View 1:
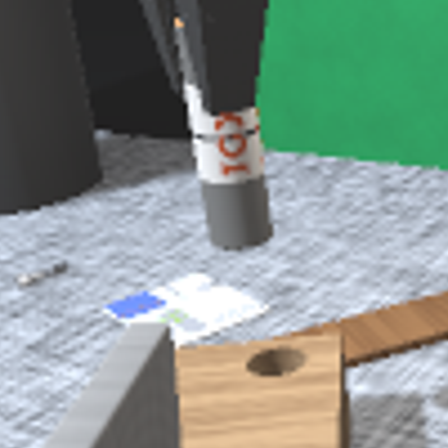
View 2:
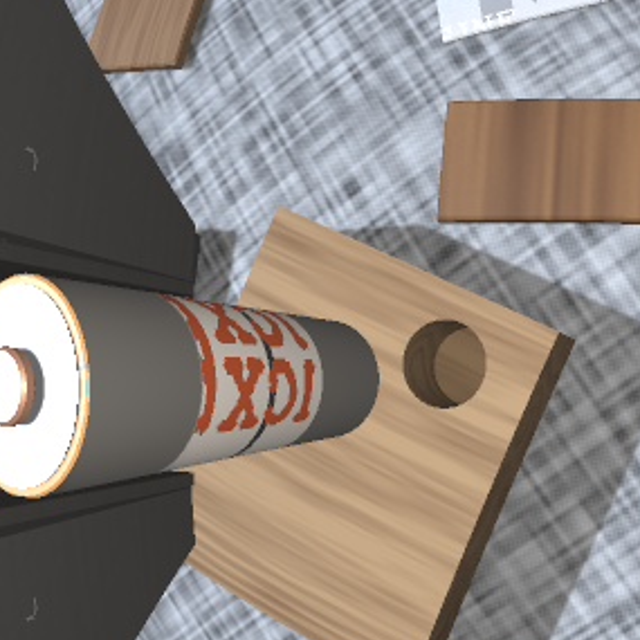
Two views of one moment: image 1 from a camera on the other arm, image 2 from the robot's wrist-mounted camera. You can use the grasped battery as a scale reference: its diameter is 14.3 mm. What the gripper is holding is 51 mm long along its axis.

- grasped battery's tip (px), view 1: (241, 239)
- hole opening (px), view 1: (276, 361)
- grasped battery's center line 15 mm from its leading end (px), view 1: (232, 176)
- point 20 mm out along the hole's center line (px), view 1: (266, 287)
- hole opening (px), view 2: (443, 363)
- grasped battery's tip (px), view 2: (327, 379)
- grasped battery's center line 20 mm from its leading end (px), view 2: (242, 380)
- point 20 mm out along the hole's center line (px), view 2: (402, 360)
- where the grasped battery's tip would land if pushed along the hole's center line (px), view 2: (416, 380)
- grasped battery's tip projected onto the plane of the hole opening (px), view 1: (262, 371)

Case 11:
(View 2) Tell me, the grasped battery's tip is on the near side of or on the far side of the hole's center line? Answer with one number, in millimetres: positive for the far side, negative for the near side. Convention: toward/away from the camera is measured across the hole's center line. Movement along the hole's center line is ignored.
4.7

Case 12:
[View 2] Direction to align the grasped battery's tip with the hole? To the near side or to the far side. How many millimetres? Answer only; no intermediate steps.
near side, 4.7 mm

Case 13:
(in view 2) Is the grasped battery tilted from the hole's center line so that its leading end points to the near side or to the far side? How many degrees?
0 degrees

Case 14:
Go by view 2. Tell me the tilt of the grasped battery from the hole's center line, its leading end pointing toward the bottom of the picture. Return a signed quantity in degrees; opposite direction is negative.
-1

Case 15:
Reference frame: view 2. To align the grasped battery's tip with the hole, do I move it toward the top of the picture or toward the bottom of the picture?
up

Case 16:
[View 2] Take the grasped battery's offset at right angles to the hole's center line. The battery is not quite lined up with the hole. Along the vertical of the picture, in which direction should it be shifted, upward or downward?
Upward
